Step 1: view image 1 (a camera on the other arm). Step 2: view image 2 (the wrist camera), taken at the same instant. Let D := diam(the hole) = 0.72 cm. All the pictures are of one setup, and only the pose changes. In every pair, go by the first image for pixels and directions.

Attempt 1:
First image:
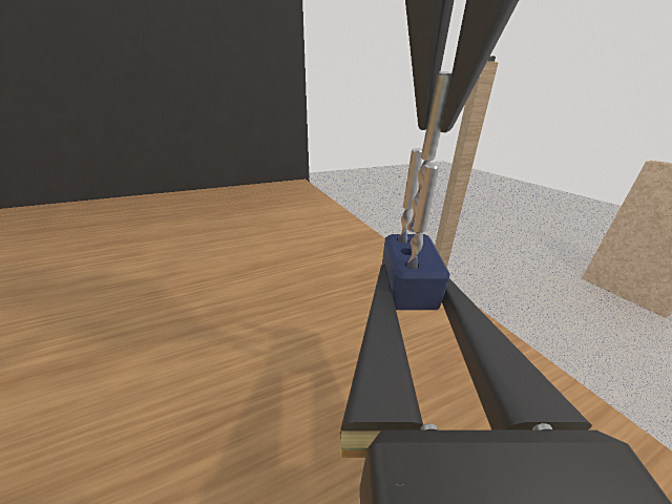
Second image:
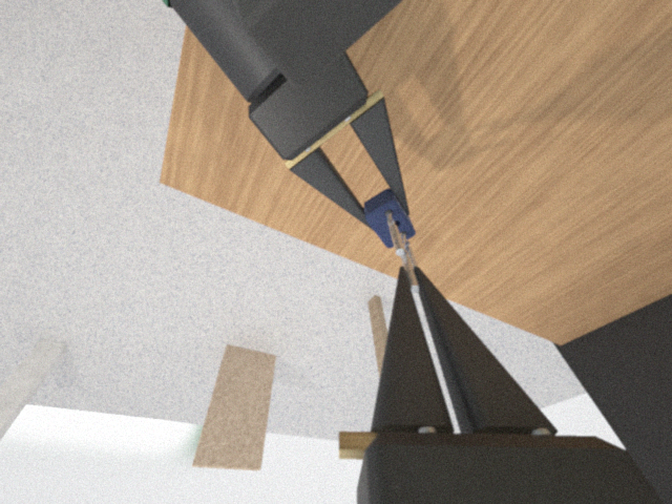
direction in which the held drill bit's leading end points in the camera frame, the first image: [0.02, 0.75, 0.66]

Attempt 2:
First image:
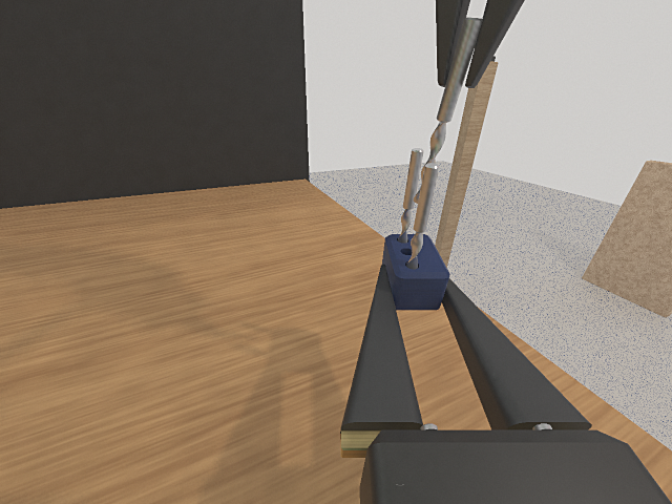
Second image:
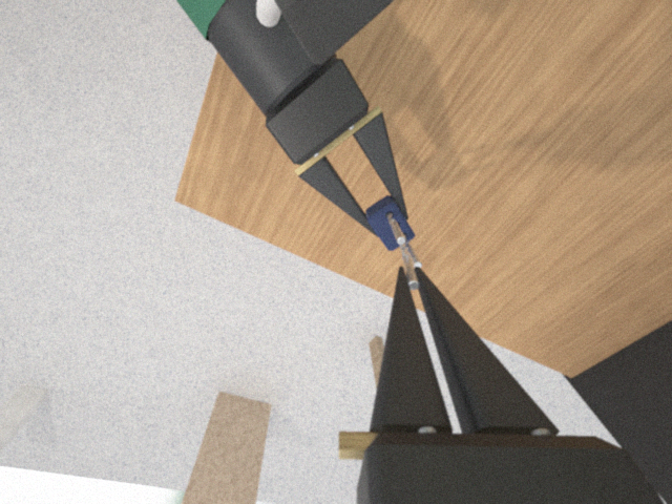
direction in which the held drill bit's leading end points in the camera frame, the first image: [-0.05, 0.74, 0.67]

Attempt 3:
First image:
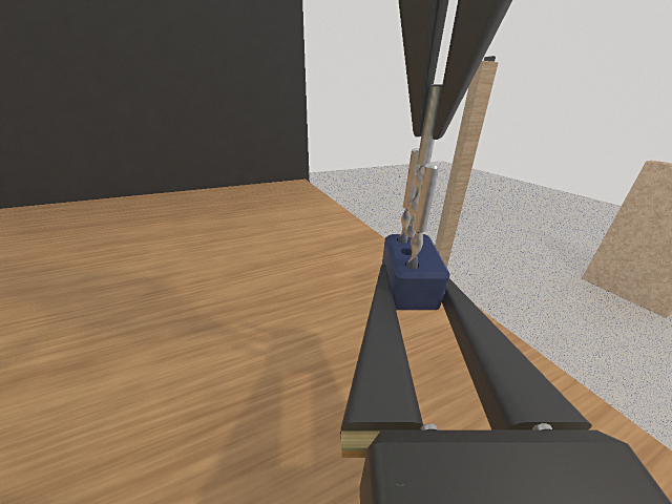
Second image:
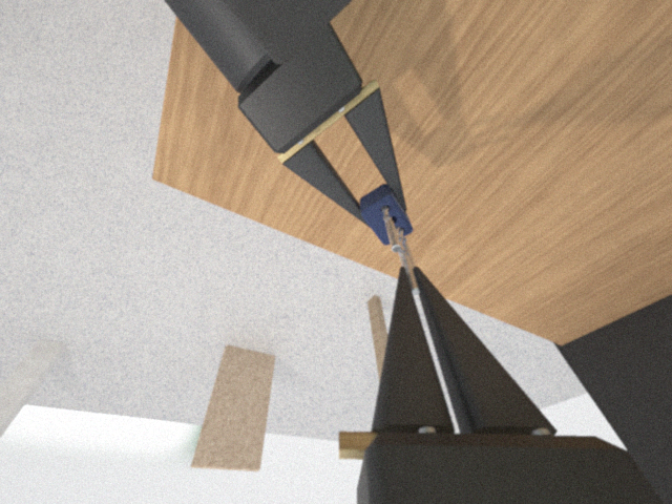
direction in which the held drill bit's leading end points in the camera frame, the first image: [0.00, 0.82, 0.57]

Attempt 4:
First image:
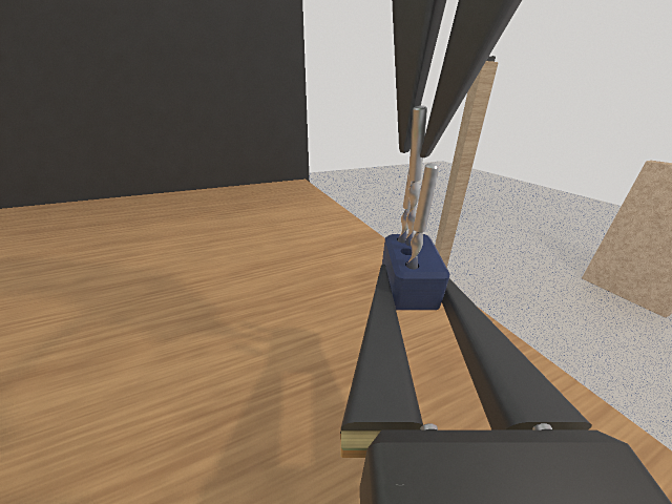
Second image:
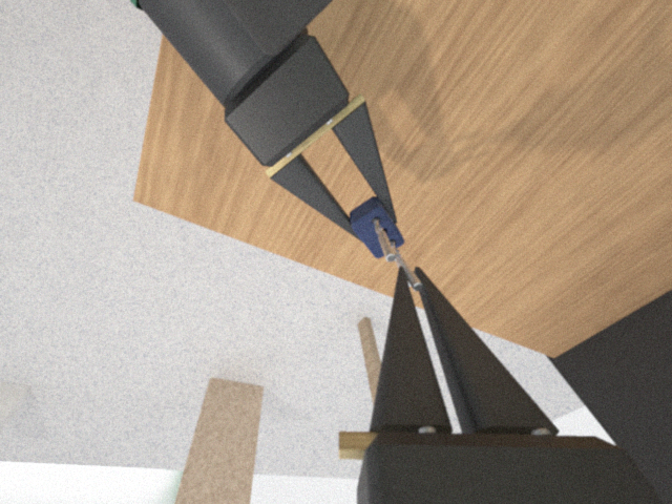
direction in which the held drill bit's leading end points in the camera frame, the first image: [0.11, 0.79, 0.60]

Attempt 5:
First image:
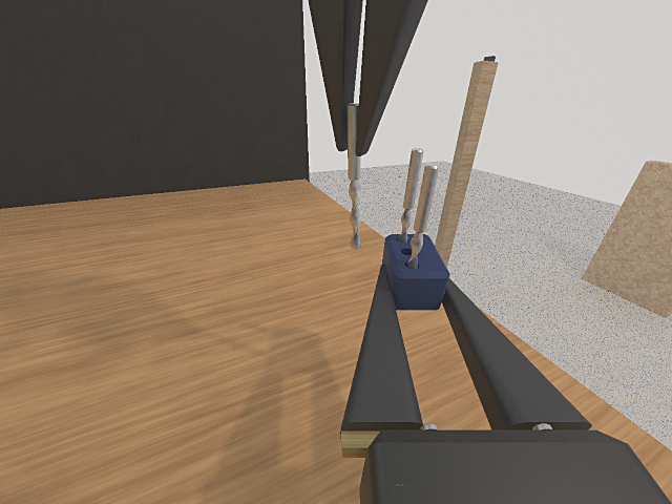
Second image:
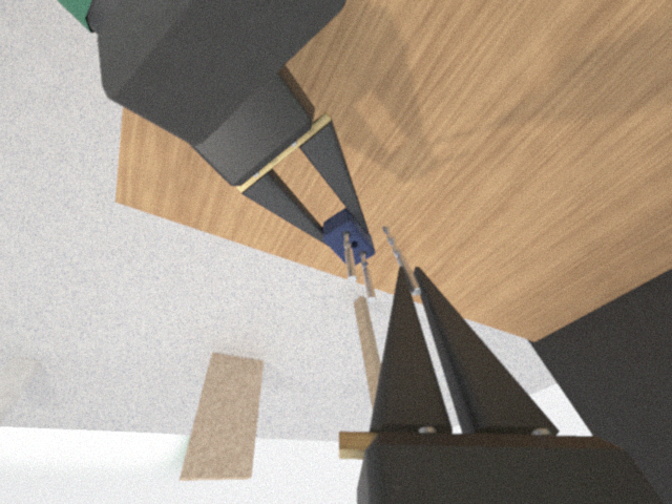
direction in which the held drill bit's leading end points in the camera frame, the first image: [0.05, 0.84, 0.54]

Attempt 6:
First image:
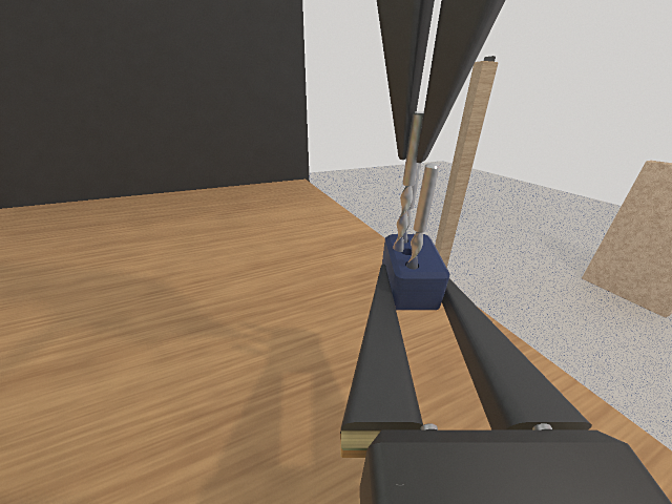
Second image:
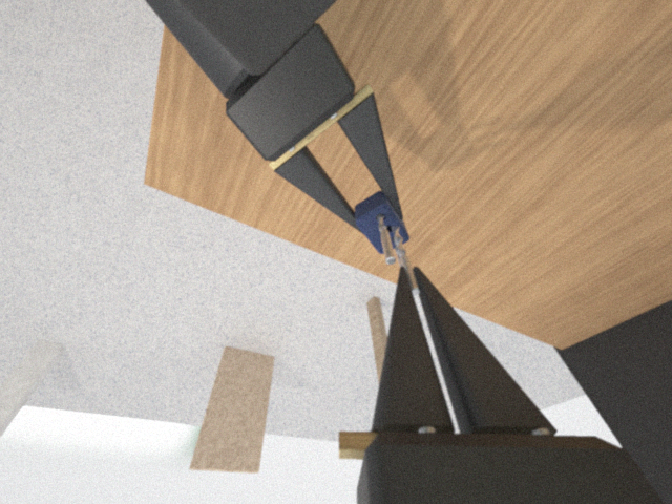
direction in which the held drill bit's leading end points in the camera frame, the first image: [0.00, 0.82, 0.57]
